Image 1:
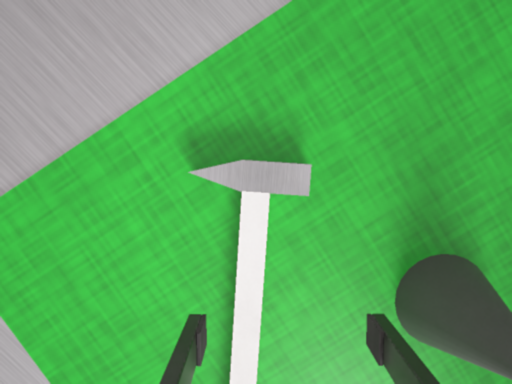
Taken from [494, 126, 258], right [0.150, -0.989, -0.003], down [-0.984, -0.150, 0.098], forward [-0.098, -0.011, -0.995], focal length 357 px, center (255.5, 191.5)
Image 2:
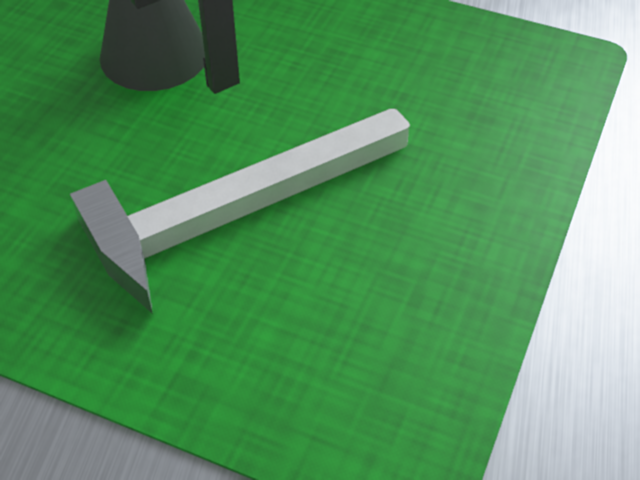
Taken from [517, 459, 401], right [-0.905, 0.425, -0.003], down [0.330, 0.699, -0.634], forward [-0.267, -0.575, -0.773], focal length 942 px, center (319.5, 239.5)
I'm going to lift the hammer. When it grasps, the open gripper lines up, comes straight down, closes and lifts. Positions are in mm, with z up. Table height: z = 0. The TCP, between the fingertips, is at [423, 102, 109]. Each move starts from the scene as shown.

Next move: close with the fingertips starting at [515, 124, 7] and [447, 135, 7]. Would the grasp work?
No.

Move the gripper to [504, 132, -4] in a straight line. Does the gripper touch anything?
Yes.

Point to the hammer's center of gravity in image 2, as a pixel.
[134, 231]

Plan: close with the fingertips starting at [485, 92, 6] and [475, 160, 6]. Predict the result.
A finger hits the hammer on the way in.

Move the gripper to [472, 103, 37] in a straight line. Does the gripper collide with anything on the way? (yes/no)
no

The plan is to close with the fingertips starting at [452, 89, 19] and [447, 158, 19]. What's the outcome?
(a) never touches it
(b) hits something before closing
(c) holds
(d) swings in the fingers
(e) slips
a

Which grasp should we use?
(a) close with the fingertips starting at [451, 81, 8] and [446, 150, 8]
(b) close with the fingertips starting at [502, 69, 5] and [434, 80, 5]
(a)

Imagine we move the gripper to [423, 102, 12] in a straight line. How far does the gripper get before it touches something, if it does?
All the way

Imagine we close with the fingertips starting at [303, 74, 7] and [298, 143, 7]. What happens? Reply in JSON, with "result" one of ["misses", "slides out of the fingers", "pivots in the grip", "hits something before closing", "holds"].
{"result": "pivots in the grip"}

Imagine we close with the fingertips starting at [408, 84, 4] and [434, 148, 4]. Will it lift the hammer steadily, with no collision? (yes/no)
yes

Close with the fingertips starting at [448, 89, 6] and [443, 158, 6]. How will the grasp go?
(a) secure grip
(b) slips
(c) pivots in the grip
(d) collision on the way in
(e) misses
a
